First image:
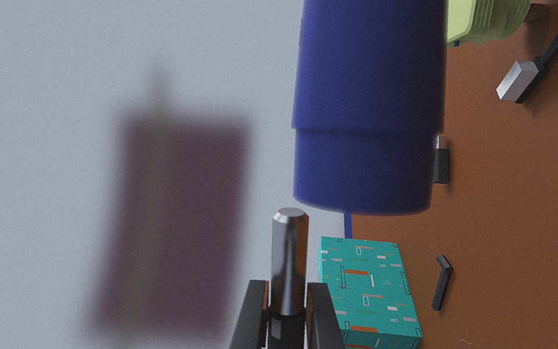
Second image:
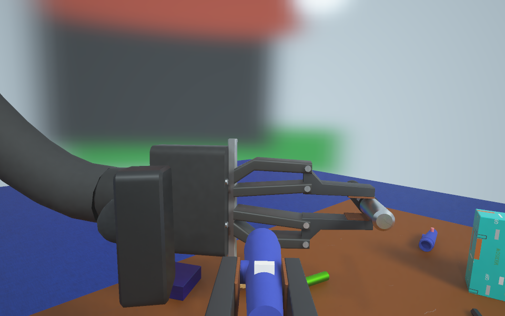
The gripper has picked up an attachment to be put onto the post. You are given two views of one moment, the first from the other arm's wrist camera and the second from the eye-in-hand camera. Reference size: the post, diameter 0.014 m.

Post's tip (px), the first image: (291, 211)
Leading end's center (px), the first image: (358, 200)
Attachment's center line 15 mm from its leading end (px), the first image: (366, 92)
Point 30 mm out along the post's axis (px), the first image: (294, 132)
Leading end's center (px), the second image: (262, 243)
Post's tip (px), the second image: (384, 221)
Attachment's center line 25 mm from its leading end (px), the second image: (262, 262)
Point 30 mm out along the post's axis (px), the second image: (400, 237)
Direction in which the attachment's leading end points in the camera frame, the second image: [0.02, -0.11, 0.99]
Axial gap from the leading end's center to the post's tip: 30.1 mm
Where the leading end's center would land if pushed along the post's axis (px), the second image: (266, 227)

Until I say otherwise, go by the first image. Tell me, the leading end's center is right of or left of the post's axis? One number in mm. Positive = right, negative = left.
13.8

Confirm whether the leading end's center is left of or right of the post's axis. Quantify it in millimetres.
13.8 mm right

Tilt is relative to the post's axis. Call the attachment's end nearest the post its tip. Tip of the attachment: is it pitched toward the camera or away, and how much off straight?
Toward, 7°

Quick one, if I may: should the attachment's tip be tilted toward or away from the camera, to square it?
Away

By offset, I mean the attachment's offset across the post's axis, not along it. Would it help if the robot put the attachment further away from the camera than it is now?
Yes

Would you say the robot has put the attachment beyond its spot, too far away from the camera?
No
